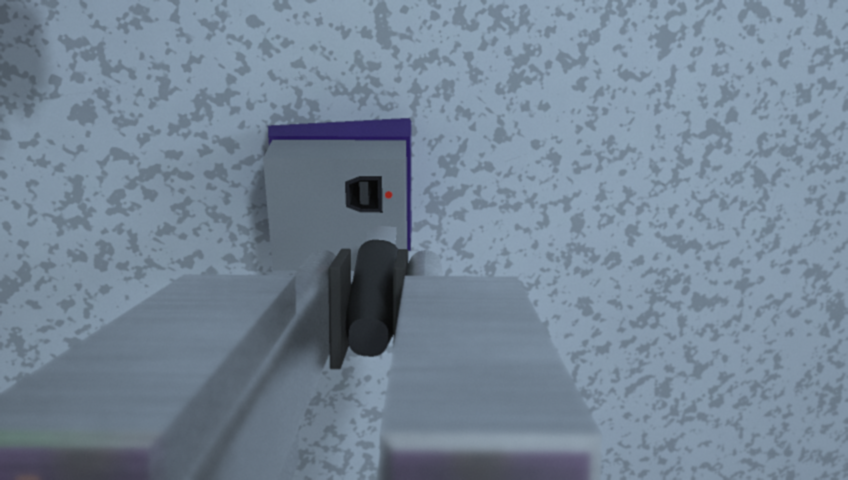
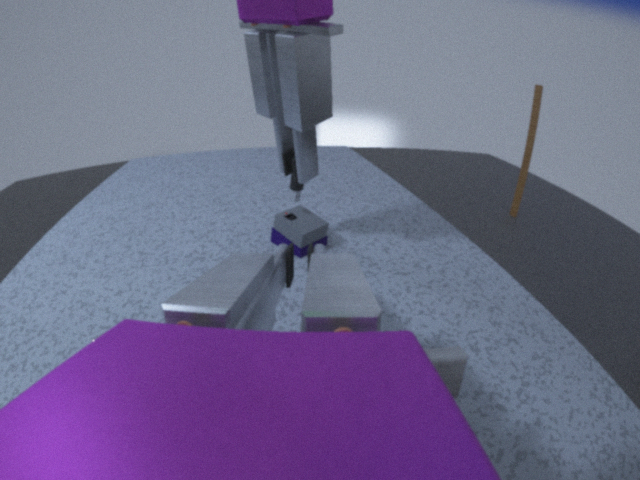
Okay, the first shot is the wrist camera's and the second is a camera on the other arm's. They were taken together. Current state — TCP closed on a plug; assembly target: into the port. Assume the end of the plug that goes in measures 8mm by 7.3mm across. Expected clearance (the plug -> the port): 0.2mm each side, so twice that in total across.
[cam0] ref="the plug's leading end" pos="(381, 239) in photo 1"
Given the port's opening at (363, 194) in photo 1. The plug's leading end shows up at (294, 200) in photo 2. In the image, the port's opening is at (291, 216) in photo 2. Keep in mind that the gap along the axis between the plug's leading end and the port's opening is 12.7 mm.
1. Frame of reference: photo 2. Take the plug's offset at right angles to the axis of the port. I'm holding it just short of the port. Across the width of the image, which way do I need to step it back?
To the left.
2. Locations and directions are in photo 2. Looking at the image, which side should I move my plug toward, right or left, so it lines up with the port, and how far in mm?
Left, 1 mm
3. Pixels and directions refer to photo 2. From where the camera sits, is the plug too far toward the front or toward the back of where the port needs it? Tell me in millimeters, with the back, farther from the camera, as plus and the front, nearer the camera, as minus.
+9 mm
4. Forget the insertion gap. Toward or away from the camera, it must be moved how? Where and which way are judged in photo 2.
Toward the camera
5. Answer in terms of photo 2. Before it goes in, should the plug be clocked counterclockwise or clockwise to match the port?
counterclockwise
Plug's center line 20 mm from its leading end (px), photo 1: (376, 276)
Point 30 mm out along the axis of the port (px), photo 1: (354, 244)
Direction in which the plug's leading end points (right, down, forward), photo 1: [0.01, -0.43, 0.90]
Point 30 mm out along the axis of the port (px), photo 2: (295, 187)
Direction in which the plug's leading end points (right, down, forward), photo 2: [-0.17, 0.79, 0.59]
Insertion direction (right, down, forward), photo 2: [-0.17, 0.80, 0.58]
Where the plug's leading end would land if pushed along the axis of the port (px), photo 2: (292, 212)
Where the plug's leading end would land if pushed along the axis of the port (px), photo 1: (384, 218)
